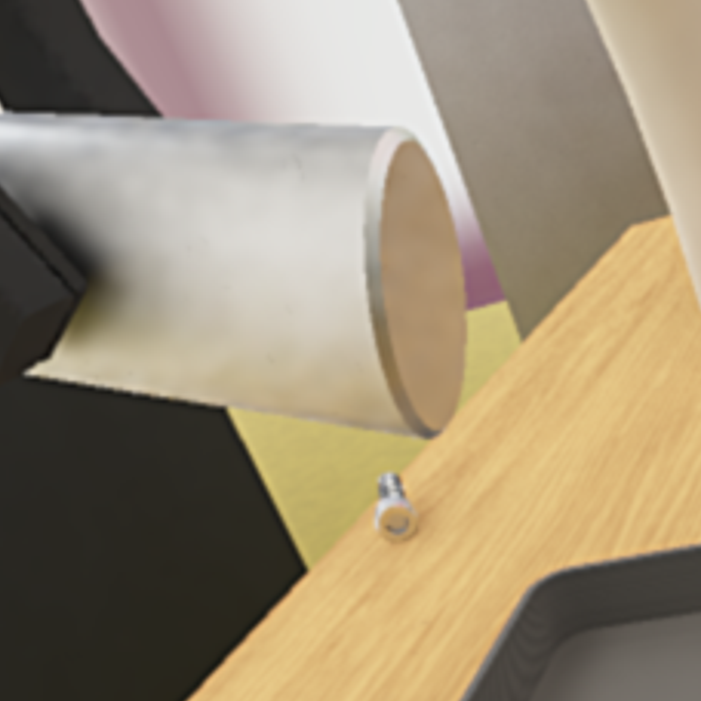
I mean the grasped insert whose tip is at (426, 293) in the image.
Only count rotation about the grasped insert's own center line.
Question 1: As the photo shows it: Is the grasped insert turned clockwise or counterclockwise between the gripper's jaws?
clockwise
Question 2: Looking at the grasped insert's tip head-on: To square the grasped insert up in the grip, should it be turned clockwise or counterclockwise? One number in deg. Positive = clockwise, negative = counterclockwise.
-6
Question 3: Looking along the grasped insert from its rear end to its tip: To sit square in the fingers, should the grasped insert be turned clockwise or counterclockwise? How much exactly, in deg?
clockwise, 6°
